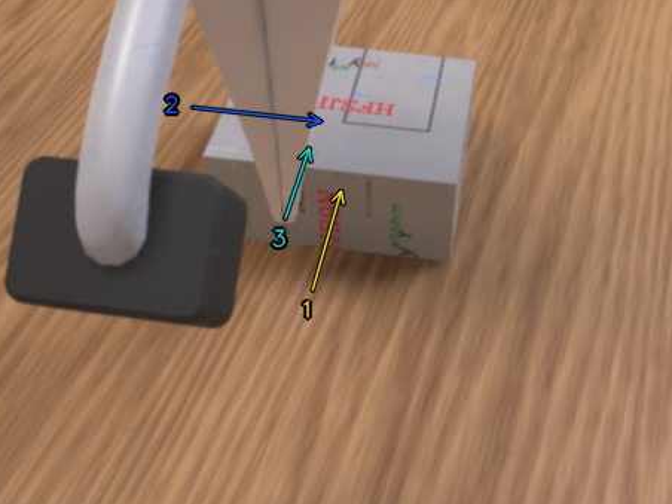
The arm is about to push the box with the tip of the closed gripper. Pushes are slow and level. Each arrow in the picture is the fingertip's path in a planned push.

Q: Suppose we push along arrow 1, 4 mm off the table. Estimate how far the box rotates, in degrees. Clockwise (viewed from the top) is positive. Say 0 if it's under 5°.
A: 0
